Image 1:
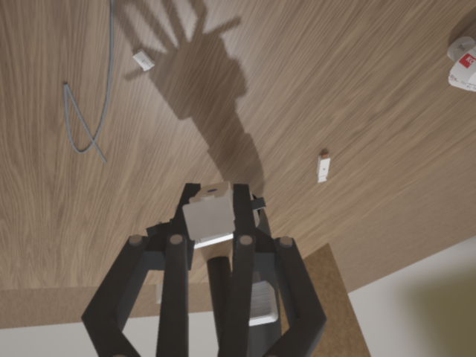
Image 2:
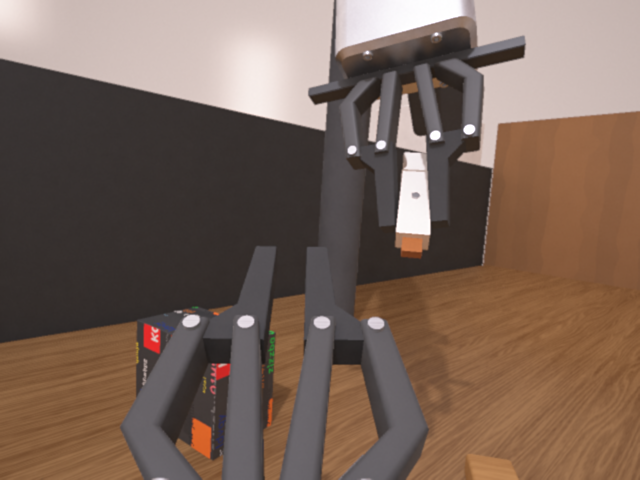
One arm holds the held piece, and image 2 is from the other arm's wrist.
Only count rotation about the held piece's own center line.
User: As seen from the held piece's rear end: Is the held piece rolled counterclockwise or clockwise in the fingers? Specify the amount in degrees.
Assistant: counterclockwise, 14°
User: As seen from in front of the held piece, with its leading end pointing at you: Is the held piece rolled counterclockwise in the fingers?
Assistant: no
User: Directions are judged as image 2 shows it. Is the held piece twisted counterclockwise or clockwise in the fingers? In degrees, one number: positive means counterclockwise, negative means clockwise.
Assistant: -14
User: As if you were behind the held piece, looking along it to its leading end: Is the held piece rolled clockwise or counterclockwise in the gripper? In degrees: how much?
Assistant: counterclockwise, 14°
